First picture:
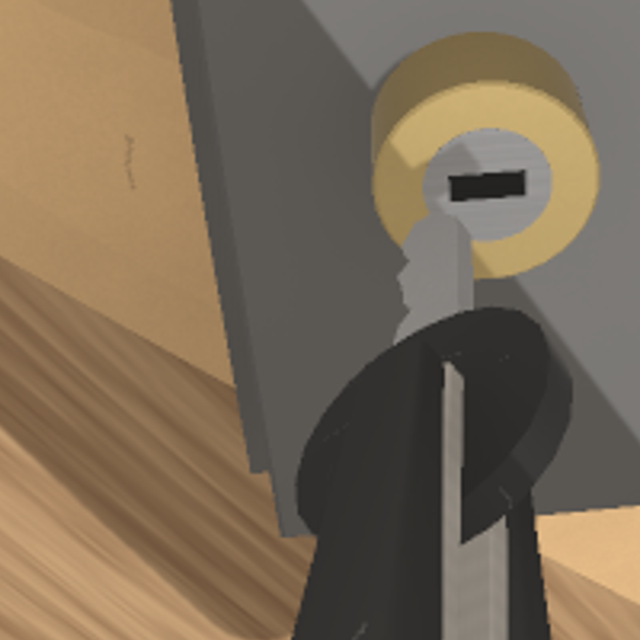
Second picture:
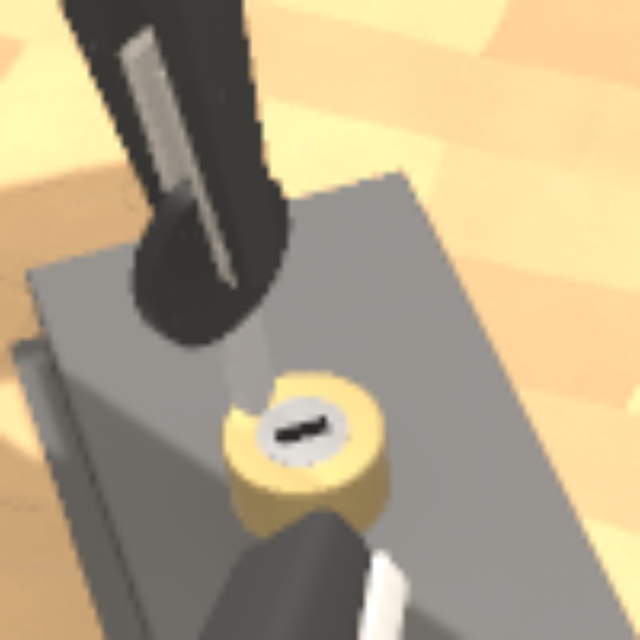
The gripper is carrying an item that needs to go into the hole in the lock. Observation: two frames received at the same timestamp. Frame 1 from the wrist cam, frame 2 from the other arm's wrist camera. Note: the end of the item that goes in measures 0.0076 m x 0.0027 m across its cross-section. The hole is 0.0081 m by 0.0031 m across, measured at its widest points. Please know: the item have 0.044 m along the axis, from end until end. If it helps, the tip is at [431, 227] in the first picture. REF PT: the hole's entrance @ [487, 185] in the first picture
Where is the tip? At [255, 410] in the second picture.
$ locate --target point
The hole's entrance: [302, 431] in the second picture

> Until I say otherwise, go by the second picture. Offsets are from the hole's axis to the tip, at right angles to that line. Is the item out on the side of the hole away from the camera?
No

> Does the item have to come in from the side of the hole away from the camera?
No

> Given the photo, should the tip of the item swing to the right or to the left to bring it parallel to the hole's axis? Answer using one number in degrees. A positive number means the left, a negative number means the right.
3

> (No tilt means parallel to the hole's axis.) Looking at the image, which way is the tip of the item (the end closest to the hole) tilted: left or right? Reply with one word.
right

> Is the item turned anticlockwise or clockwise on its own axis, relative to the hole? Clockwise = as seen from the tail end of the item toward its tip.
Anticlockwise

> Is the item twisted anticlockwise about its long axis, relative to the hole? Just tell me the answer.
Yes

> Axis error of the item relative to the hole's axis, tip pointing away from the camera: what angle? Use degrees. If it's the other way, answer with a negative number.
1

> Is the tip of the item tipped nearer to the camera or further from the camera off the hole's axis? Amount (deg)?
Further, 1°
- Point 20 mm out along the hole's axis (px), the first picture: [507, 293]
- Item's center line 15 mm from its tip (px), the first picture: [431, 315]
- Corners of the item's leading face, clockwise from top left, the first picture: [414, 223], [433, 212], [448, 231], [429, 242]
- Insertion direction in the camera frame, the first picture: [-0.06, -0.54, 0.84]
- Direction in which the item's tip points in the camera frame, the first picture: [0.00, -0.56, 0.83]
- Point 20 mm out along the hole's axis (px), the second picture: [287, 335]
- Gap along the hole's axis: 7.1 mm
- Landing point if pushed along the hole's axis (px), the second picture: [261, 443]
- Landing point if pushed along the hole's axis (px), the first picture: [427, 191]

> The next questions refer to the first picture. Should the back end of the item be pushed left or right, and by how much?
Right, 4°

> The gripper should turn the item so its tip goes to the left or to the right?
So the tip goes to the left.
